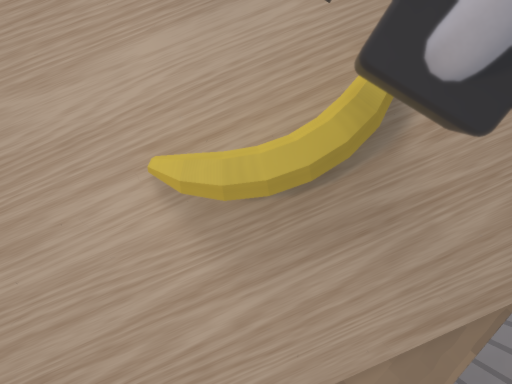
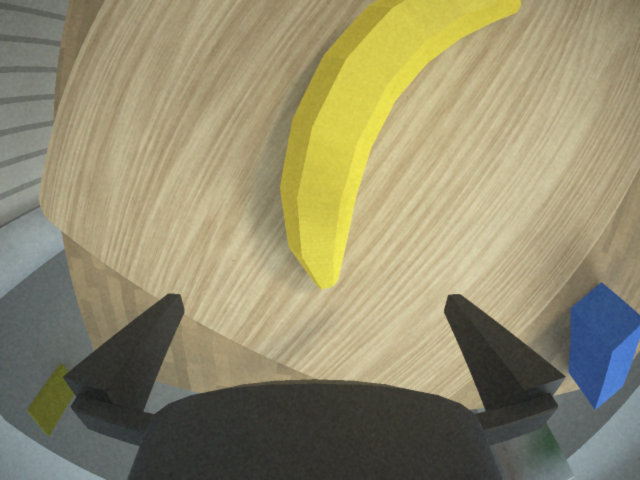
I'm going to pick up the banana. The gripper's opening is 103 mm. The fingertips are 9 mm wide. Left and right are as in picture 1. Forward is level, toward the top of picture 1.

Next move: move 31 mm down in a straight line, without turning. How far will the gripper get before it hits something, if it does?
All the way
